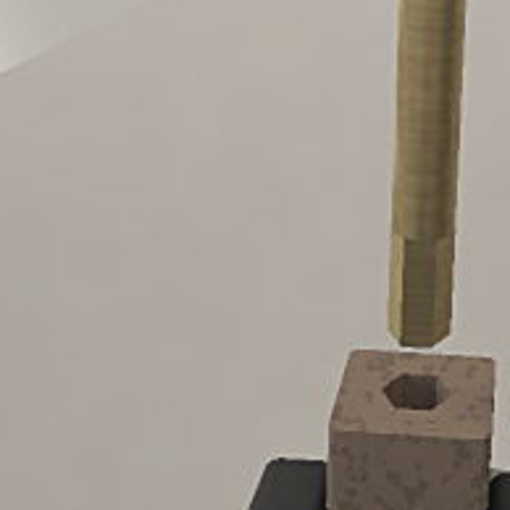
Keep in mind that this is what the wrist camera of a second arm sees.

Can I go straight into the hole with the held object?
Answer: Yes. It's lined up and straight, so guide it straight in.
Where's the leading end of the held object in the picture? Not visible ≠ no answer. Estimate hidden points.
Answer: (418, 335)
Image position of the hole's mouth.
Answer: (416, 391)
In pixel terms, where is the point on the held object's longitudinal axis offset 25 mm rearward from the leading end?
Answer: (430, 54)
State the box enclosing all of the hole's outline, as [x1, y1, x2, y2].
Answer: [382, 373, 450, 410]
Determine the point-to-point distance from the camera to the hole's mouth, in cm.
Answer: 11.3 cm
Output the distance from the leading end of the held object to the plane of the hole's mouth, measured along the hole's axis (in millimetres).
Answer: 5.3 mm
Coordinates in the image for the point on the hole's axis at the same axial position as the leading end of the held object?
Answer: (418, 335)
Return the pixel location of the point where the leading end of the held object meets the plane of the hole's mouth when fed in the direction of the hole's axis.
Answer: (416, 391)
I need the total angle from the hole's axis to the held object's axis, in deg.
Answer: 0°
